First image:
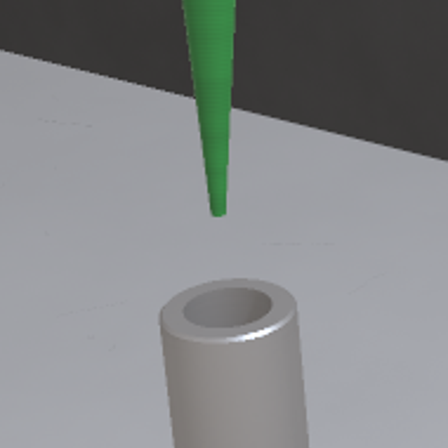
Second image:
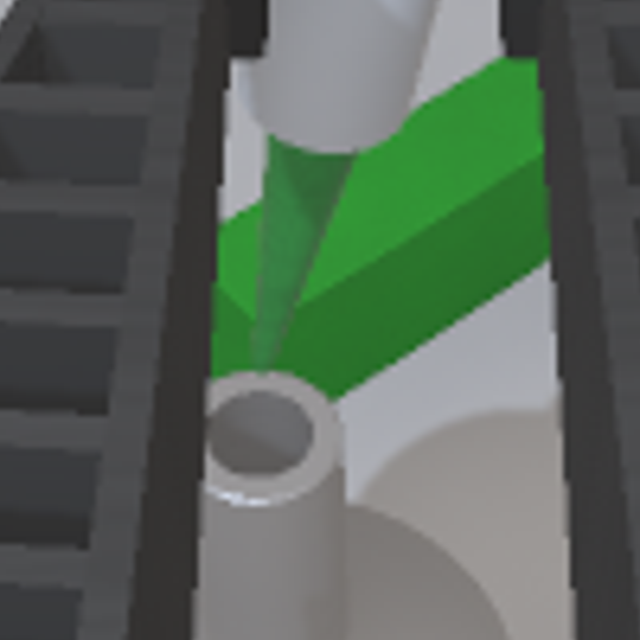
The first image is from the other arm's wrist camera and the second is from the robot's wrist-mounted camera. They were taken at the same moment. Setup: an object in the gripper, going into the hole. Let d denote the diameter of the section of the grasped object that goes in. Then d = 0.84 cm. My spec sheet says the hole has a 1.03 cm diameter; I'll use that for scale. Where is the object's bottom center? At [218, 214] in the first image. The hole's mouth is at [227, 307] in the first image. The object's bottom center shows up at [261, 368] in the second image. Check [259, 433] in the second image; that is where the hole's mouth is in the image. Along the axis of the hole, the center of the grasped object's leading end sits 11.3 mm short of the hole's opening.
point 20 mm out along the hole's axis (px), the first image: [211, 145]
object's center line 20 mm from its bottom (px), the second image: [290, 242]
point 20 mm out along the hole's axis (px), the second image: [249, 315]
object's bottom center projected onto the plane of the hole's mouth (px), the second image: [266, 432]
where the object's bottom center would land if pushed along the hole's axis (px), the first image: [227, 304]
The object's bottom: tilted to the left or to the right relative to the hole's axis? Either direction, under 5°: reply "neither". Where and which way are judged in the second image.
left
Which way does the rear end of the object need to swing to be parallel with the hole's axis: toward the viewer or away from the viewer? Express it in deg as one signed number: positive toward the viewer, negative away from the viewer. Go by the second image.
-1
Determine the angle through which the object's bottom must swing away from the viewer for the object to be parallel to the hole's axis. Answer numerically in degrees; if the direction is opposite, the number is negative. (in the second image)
-1
